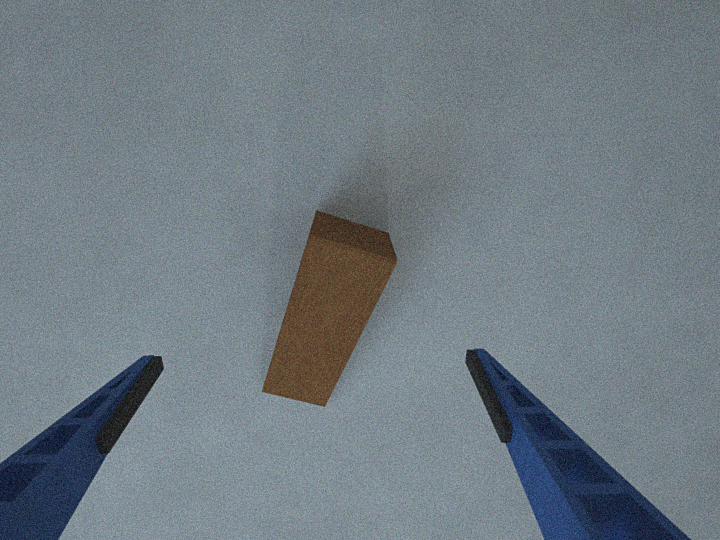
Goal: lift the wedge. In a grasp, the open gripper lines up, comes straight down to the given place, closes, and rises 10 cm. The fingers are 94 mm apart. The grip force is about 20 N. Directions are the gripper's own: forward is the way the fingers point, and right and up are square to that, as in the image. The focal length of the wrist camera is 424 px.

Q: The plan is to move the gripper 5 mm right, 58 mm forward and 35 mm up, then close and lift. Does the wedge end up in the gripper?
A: No

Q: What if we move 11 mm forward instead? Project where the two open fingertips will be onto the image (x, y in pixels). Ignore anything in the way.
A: [175, 343] and [457, 337]

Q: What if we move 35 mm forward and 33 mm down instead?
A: [211, 379] and [436, 374]
